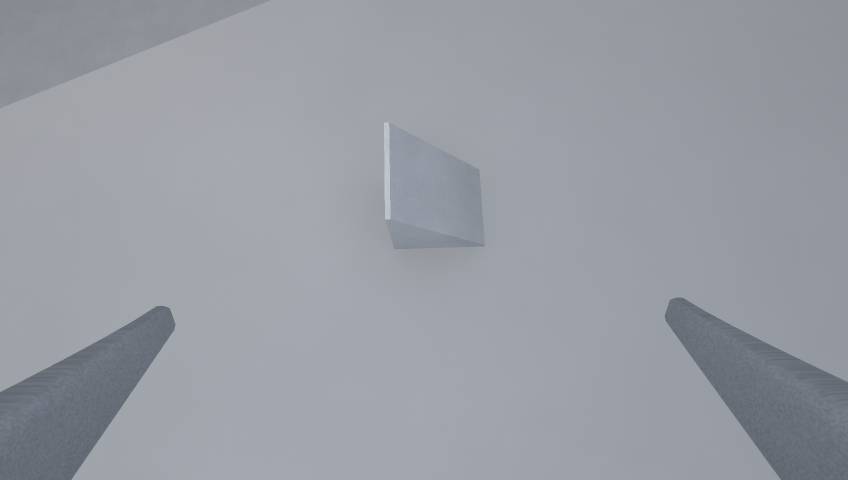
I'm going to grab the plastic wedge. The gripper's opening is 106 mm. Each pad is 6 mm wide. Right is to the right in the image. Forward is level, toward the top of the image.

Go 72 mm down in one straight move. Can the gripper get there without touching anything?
Yes
